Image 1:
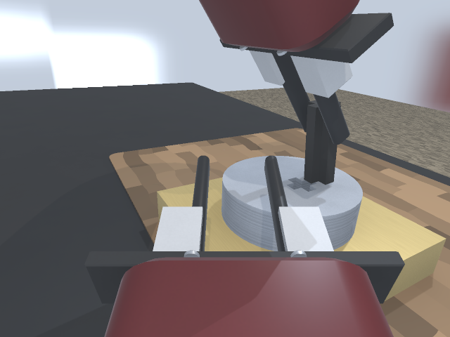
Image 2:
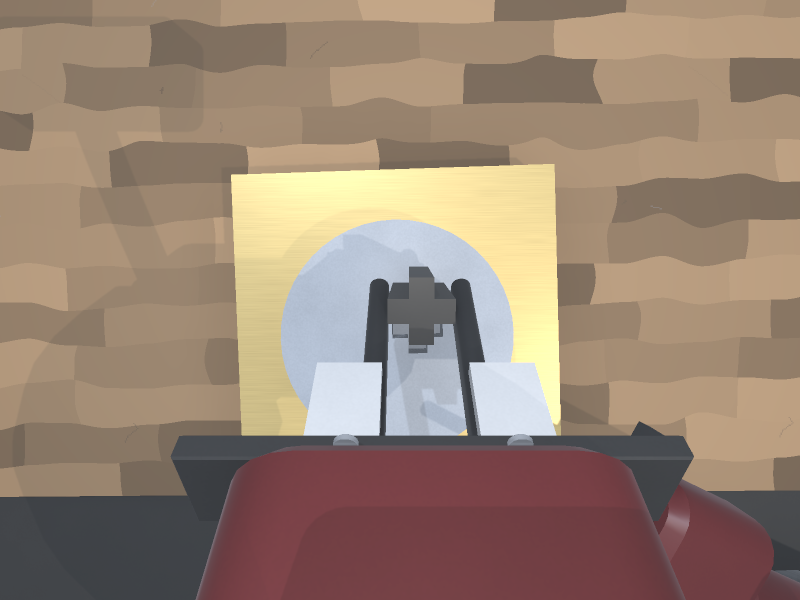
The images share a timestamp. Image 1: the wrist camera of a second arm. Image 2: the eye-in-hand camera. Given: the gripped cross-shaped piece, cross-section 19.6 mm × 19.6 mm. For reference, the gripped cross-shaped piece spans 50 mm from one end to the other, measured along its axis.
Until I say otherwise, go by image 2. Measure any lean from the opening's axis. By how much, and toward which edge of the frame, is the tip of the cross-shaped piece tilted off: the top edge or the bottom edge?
6° toward the top edge
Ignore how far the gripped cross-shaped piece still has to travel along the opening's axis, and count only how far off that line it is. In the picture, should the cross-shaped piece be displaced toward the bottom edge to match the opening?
Yes
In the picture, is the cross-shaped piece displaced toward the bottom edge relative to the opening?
No
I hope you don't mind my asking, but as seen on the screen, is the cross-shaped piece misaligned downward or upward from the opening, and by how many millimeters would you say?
Upward, 14.1 mm
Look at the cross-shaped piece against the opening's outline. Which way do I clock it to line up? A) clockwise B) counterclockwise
B
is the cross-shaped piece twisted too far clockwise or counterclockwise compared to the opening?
clockwise
